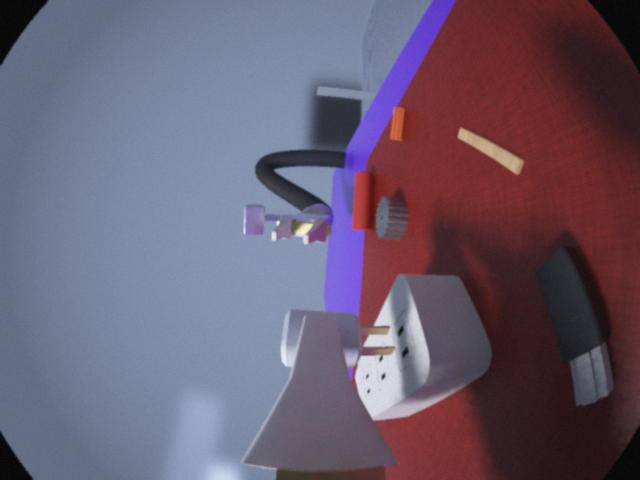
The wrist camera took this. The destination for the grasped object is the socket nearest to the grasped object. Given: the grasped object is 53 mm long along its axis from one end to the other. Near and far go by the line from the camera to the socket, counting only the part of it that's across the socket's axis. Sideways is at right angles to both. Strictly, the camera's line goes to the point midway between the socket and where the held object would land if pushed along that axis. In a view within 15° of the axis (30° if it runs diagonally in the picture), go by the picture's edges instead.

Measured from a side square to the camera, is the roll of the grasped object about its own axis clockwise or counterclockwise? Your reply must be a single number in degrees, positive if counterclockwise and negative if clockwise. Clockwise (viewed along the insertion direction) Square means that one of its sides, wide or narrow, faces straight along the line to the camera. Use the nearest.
34

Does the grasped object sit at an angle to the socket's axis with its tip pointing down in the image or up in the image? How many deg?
0°

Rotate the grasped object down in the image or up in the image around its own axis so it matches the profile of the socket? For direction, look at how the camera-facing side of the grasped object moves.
Down

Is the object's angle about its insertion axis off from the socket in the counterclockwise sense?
Yes.

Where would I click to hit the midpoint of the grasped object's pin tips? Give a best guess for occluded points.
(391, 340)

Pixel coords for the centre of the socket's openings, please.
(402, 341)

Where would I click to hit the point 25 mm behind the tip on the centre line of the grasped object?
(342, 340)

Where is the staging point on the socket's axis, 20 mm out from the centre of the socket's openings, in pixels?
(365, 342)

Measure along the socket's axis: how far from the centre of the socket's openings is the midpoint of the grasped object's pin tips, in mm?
6.3 mm

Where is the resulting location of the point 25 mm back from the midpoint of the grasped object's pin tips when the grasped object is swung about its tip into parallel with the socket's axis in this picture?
(342, 340)

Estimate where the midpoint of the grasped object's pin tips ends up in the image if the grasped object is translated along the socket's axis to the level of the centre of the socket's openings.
(402, 339)
